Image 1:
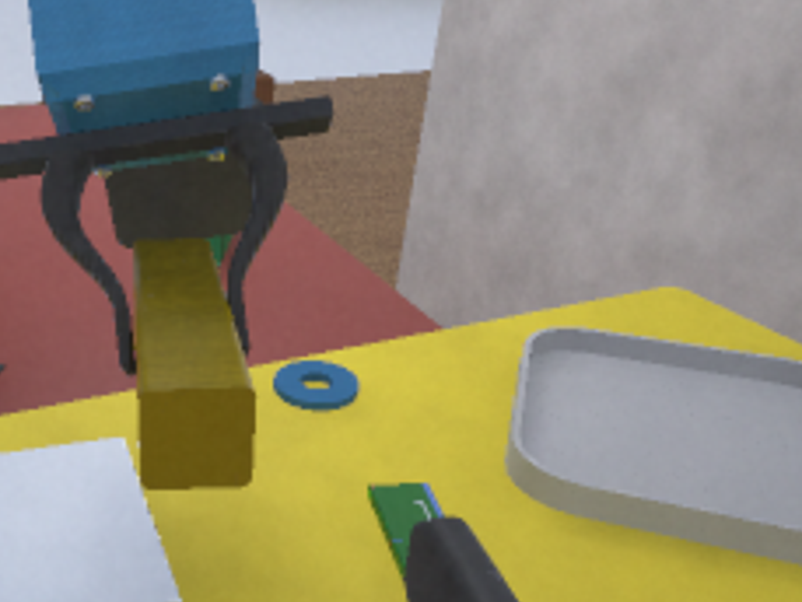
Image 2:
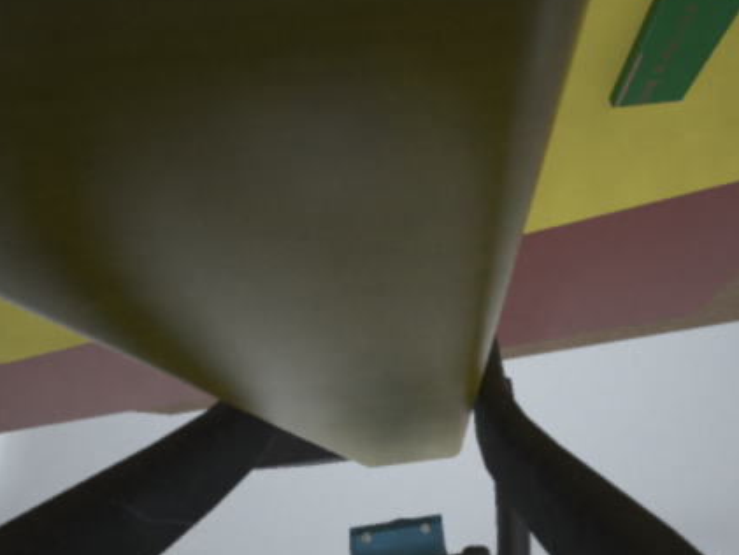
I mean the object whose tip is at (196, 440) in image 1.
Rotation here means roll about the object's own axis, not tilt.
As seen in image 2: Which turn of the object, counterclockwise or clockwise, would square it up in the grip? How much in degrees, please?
6.6° clockwise

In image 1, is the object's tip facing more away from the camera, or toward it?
toward
